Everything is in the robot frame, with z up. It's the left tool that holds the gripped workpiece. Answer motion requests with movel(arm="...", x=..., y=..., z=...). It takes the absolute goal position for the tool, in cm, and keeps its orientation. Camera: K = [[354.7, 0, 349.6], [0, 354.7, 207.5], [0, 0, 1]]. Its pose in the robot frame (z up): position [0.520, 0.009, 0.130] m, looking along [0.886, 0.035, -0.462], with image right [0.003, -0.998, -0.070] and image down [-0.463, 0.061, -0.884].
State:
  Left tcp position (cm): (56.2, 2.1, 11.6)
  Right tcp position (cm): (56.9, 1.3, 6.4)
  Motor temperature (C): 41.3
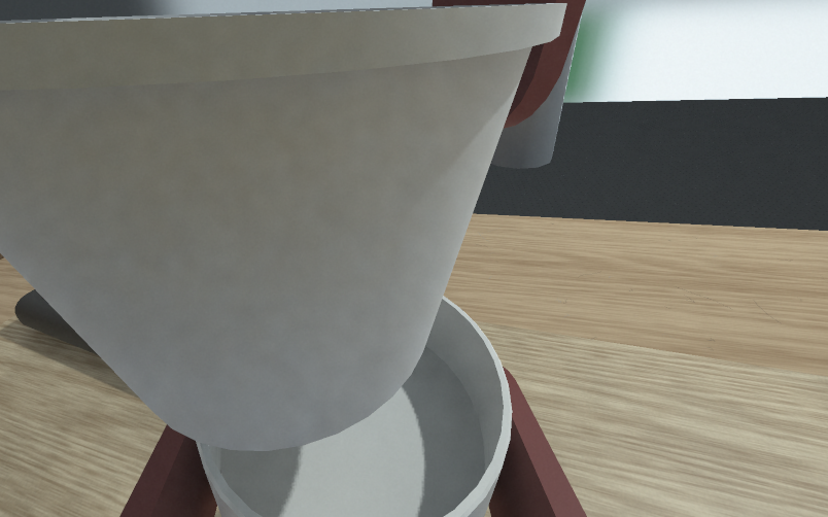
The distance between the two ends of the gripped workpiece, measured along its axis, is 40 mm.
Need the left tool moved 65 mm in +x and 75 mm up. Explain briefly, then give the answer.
Now at (56.2, 2.1, 11.6)
Move by (6.5, 0.0, 7.5)
x: 56.2 + 6.5 = 62.7
y: 2.1 + 0.0 = 2.1
z: 11.6 + 7.5 = 19.1
Final answer: movel(arm="left", x=62.7, y=2.1, z=19.1)
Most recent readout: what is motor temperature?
41.3 C
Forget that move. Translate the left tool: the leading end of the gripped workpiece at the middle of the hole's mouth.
movel(arm="left", x=56.0, y=1.2, z=10.4)
